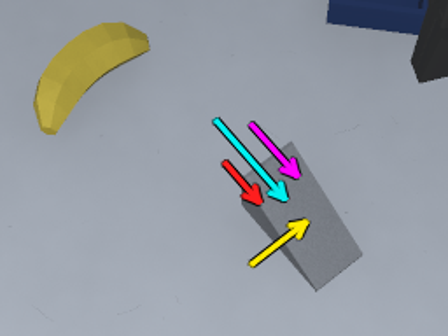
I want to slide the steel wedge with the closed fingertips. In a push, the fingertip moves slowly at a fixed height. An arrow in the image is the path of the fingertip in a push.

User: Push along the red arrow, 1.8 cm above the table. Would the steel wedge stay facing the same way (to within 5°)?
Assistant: No
